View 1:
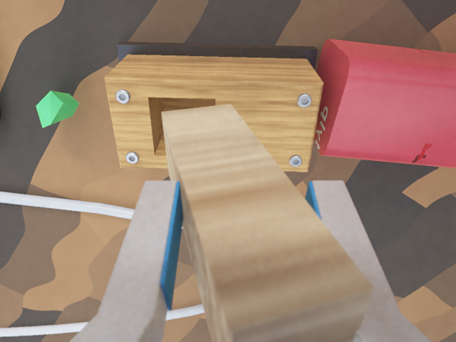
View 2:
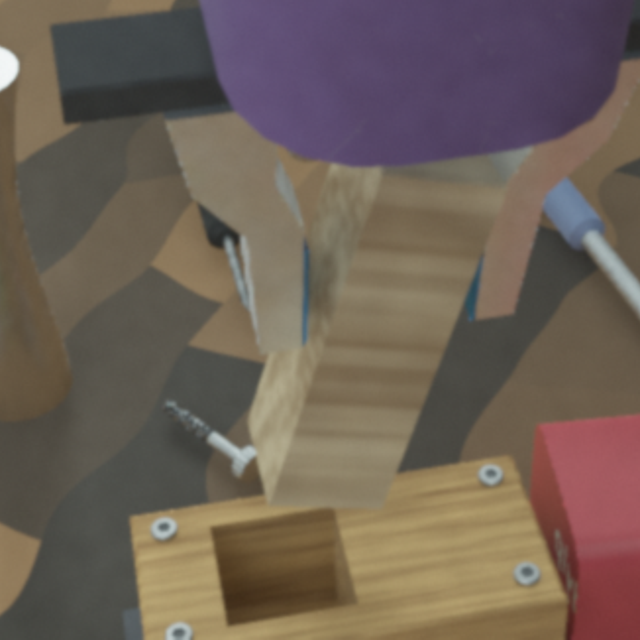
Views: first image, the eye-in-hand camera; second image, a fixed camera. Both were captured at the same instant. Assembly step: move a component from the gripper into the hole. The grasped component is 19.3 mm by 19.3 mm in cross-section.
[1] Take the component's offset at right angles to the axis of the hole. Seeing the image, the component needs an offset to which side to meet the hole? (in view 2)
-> The left
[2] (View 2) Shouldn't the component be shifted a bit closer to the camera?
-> Yes
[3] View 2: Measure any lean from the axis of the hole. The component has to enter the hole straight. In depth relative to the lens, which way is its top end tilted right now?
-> Away from the lens
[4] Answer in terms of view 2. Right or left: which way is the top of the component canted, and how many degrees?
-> Right, 16.5 degrees
